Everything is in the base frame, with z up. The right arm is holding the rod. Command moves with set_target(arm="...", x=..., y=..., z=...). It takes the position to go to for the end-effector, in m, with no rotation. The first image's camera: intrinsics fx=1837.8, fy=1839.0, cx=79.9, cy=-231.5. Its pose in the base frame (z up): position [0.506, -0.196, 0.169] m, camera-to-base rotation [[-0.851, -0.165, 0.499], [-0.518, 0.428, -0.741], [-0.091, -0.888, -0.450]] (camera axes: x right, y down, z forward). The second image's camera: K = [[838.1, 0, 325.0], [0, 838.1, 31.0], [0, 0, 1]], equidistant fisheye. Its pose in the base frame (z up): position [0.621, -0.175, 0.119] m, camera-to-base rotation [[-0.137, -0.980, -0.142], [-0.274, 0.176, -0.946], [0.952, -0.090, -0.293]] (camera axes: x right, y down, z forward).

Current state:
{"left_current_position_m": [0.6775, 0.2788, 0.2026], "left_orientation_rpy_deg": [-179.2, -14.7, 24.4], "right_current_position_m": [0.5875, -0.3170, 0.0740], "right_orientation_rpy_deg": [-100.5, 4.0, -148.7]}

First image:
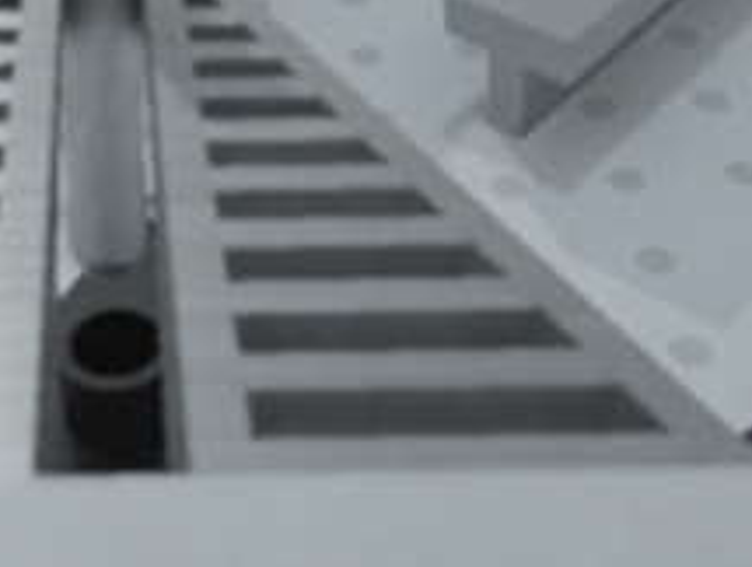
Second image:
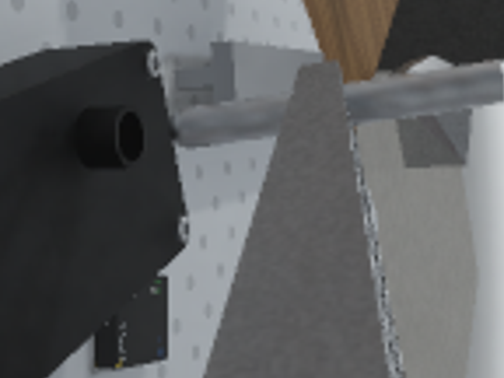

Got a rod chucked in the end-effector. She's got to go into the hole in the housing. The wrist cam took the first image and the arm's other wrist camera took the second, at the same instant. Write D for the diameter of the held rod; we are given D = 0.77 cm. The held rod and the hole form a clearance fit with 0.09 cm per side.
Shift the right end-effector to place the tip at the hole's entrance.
set_target(arm="right", x=0.5869, y=-0.3161, z=0.0659)

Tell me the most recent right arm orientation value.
[-100.5, 4.0, -148.7]

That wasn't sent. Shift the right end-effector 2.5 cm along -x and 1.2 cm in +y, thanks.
set_target(arm="right", x=0.5625, y=-0.3050, z=0.0740)
